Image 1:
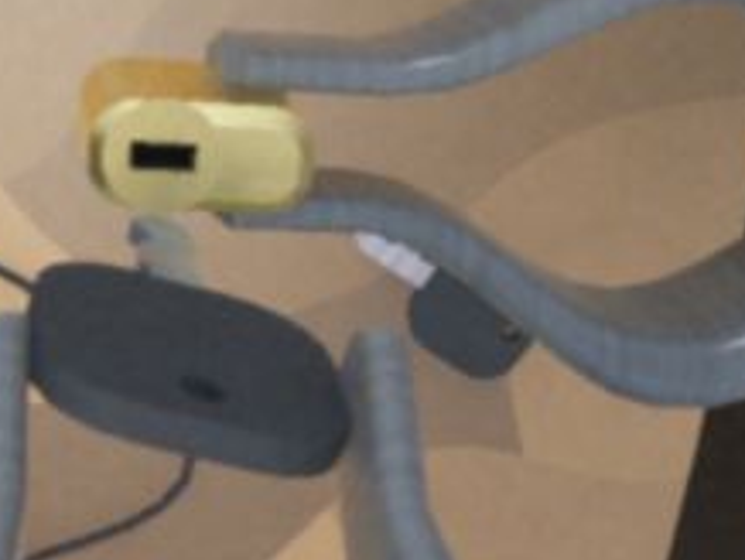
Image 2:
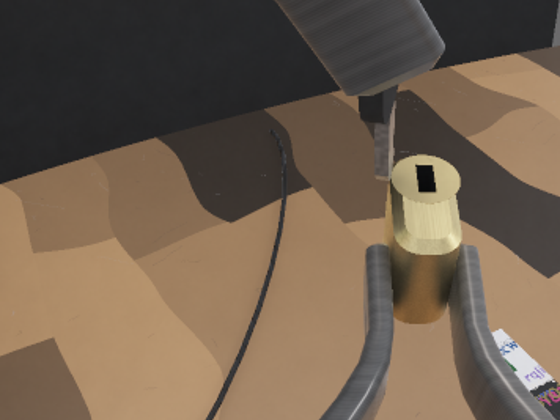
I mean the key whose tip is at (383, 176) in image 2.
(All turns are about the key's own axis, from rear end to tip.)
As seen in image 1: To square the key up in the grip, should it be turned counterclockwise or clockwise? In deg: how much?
counterclockwise, 13°

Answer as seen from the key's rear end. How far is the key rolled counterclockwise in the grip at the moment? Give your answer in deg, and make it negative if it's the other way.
-13
